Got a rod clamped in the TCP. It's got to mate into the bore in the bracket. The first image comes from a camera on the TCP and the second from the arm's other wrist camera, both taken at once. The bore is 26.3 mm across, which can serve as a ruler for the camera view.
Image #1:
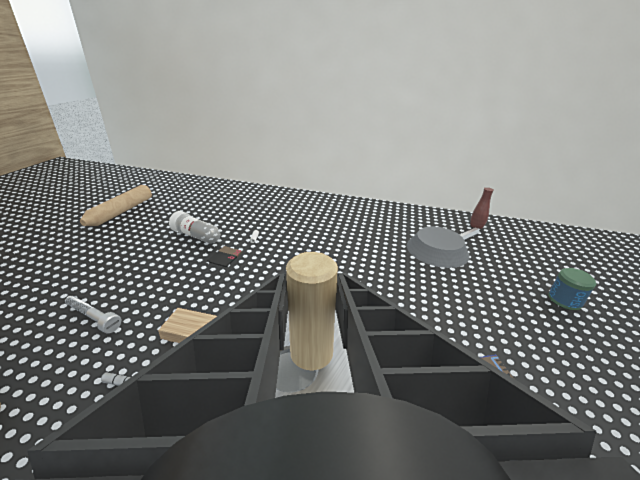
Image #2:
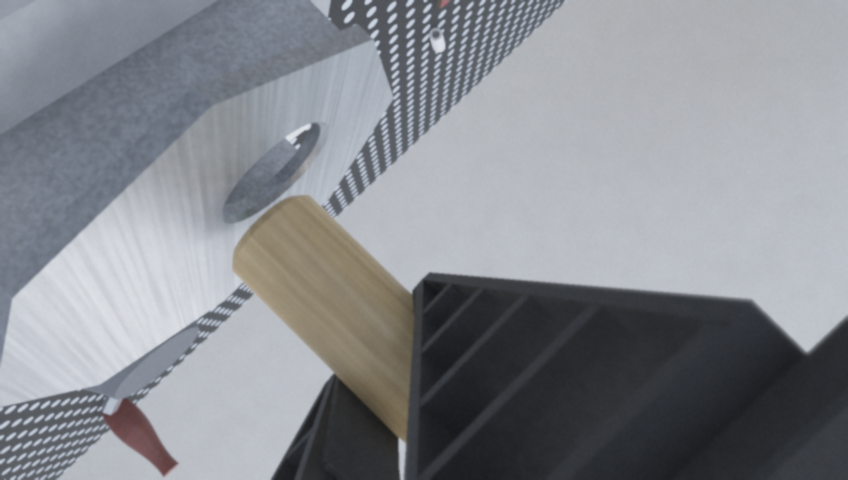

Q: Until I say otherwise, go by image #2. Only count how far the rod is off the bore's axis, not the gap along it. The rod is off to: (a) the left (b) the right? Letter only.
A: a
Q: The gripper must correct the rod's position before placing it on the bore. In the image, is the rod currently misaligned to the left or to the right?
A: To the left
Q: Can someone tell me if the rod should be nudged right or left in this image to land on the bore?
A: It should be nudged right.
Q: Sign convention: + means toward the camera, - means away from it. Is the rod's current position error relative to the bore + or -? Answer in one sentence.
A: The error is -.
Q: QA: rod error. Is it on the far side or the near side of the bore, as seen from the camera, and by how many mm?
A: Far side, 6.8 mm
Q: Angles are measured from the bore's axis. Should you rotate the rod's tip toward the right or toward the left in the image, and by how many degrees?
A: Toward the right, 2°
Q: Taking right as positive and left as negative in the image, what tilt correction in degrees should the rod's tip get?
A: 2°
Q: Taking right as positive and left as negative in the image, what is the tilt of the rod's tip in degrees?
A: -2°
